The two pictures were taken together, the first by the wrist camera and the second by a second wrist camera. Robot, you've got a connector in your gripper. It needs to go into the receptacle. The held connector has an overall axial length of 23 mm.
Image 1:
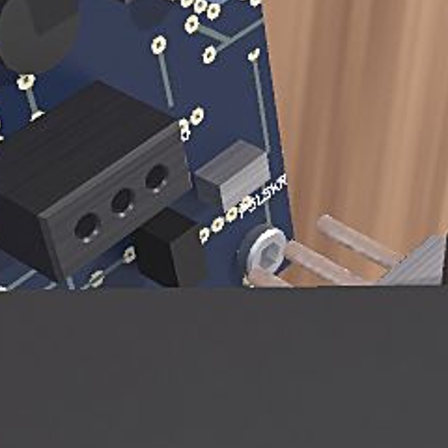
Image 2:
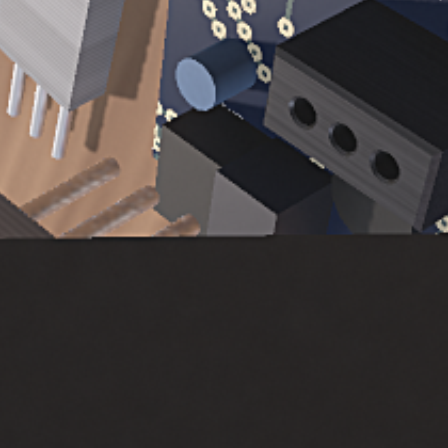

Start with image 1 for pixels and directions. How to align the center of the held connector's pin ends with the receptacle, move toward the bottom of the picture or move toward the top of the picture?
Down

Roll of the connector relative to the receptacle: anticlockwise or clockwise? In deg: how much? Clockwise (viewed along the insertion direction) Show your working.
Across its tip, its midline runs from (248, 280) to (328, 218)
Matched to the receptacle, that would run from (248, 280) to (328, 218)
So it's rolled about 0°
Answer: 0°

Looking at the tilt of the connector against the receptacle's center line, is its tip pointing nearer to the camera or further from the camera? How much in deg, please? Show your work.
Tip at (289, 248)
10 mm back along its center line: (394, 308)
If it were straight, that would be at (396, 305)
The difference has a component of 1.0 px nearer to the camera
At about 6.91 px/mm, that's 1.0 / 6.91 = 0.1 mm
Its tail end leans asin(0.1 / 10) = 1° that way, so its tip points further from the camera
Answer: Further, 1°

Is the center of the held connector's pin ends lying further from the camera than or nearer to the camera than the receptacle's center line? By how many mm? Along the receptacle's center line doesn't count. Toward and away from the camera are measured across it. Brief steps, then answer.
Image 1: tip at (289, 248), receptacle at (123, 202)
Image 2: tip at (151, 194), receptacle at (342, 139)
Let g be the gap along the axis, d the offset away from image 1's camera, and s the offset downward in image 1
s ≈ -2.8 mm
In image 1 it looks 11.8 mm out along the axis: 0.76 g + 0.65 d + 0.01 s = 11.8
In image 2 it looks -3.0 mm across the axis (down is positive): -0.95 d + 0.32 s = -3.0
Solving: g = 13.7 mm, d = 2.2 mm
Answer: Further, 2.2 mm
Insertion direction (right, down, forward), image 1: [-0.80, -0.38, 0.47]
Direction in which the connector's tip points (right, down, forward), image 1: [-0.78, -0.40, 0.48]
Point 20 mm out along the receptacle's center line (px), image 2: (114, 270)
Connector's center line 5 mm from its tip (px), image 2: (93, 229)
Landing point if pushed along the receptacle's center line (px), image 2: (302, 111)
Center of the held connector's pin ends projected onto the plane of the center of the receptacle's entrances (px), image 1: (157, 179)

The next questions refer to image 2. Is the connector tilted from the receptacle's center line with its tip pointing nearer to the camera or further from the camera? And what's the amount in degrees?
Further, 1°
